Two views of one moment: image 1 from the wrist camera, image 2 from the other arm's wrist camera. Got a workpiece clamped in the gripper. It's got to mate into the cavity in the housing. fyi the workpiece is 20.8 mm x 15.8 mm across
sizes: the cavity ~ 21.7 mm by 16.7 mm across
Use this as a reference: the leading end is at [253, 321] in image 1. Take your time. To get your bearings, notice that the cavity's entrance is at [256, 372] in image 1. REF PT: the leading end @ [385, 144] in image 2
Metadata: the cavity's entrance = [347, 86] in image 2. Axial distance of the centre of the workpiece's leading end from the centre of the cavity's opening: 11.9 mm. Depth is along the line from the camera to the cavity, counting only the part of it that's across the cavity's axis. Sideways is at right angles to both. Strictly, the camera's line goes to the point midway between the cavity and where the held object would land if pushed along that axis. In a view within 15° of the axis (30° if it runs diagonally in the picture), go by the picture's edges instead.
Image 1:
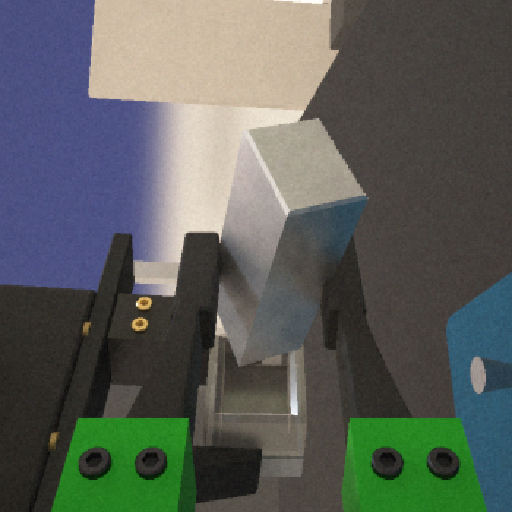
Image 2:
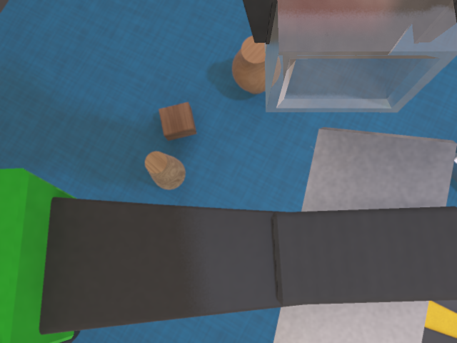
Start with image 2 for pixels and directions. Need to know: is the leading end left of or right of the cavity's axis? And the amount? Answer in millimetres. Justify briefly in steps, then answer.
Leading end at [385, 144], cavity at [347, 86]
Gap along the axis ≈ 11.9 mm
Pushed straight in, it lands at [379, 84]
Its miss has a component of 32.8 px right
Scale that way ≈ 5.69 px/mm
Offset = 32.8 / 5.69 = 5.8 mm
Answer: 5.8 mm right

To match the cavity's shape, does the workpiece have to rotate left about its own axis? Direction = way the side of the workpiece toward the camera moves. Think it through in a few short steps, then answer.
Across its leading end, its midline runs from [331, 138] to [447, 151]
Matched to the cavity, that would run from [331, 132] to [440, 156]
So it's rolled about 24° left
Answer: no

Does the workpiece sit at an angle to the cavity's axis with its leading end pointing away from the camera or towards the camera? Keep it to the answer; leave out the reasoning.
towards

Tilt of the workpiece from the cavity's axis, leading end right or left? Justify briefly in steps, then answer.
Leading end at [385, 144]
30 mm back along its center line: [353, 311]
If it were straight, that would be at [402, 321]
The difference has a component of 49.5 px left
At about 6.46 px/mm, that's 49.5 / 6.46 = 7.7 mm
Its tail end leans asin(7.7 / 30) = 15° that way, so its leading end points right
Answer: right

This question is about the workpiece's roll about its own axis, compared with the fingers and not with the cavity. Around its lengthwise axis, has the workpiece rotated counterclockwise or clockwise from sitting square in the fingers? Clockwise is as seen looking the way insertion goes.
counterclockwise
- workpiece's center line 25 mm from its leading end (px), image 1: [272, 263]
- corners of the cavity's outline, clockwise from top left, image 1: [224, 337], [289, 339], [291, 410], [219, 408]
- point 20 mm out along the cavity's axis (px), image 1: [258, 315]
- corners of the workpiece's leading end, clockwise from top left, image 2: [323, 127], [452, 140], [444, 161], [337, 147]
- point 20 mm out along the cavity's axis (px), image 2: [354, 189]
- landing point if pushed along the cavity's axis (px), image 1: [253, 353]

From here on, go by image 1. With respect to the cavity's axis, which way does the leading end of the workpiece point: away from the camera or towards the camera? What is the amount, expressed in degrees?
13° away
